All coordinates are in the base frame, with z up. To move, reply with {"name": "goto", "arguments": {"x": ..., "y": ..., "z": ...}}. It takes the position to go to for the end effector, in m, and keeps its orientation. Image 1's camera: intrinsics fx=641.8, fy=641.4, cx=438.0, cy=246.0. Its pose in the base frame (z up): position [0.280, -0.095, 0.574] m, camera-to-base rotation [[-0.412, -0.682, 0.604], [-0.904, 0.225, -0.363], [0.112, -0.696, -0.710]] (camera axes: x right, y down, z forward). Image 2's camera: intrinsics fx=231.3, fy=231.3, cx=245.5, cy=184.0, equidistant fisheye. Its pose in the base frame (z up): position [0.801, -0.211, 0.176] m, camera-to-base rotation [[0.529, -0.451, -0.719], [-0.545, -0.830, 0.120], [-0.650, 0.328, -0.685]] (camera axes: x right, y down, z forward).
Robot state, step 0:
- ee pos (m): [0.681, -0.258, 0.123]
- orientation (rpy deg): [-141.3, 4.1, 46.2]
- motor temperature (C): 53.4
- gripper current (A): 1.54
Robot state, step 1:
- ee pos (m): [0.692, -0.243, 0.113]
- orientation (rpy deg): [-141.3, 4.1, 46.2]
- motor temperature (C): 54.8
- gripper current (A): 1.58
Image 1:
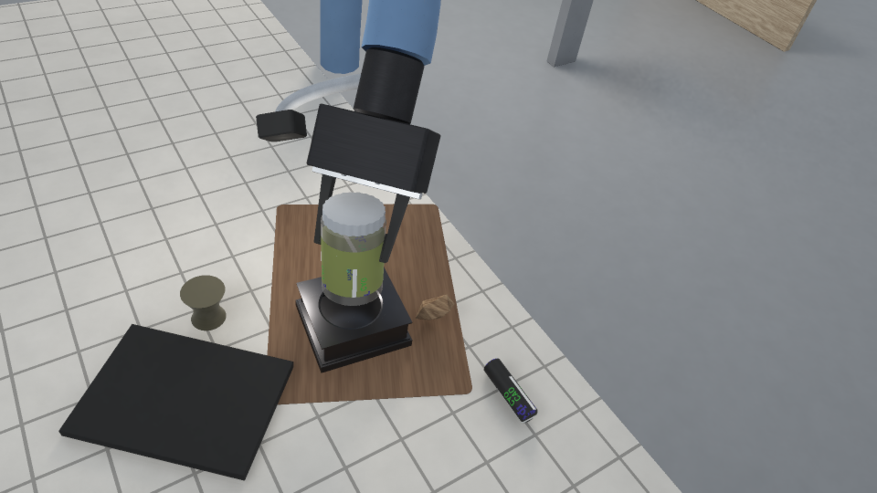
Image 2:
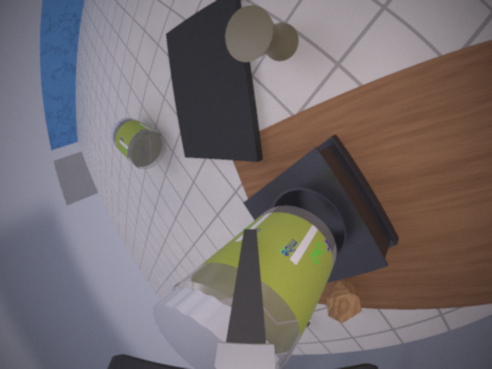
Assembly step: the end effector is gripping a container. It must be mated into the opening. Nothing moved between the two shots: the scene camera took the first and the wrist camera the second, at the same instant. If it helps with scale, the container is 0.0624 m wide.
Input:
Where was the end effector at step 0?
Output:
[0.681, -0.258, 0.123]
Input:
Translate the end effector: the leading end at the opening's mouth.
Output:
{"name": "goto", "arguments": {"x": 0.690, "y": -0.241, "z": 0.090}}
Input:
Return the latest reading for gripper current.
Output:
1.58 A
